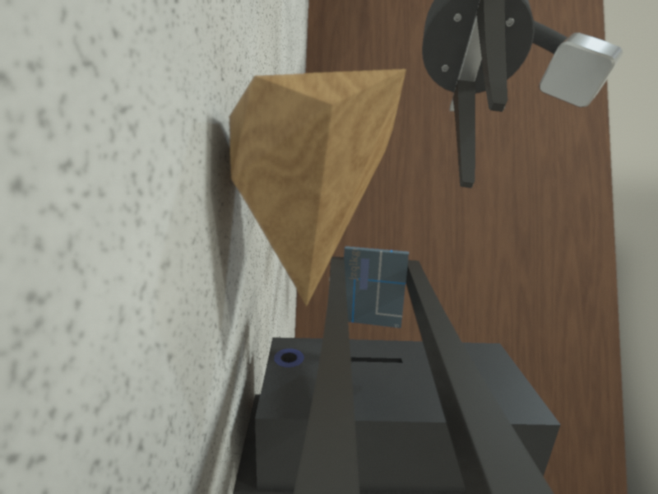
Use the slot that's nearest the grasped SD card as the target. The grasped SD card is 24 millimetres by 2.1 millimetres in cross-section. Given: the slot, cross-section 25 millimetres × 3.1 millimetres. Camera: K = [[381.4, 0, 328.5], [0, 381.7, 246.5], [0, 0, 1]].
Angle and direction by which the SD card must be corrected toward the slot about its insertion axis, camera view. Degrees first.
11.8° counterclockwise
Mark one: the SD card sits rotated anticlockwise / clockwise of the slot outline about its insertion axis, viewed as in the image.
clockwise
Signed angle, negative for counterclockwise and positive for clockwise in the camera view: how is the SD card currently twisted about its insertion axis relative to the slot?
11.8°
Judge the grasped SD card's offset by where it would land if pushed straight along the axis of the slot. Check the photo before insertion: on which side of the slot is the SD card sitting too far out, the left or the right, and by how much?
The left, 2.0 mm
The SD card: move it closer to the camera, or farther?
Closer
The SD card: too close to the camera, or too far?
Too far
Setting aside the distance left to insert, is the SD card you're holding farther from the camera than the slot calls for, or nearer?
Farther
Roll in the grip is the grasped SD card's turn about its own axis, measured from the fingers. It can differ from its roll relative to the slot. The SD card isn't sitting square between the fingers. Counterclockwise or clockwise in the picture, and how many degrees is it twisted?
Clockwise, 10.8°
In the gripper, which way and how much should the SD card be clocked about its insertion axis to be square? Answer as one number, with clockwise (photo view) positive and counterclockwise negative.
-10.8°
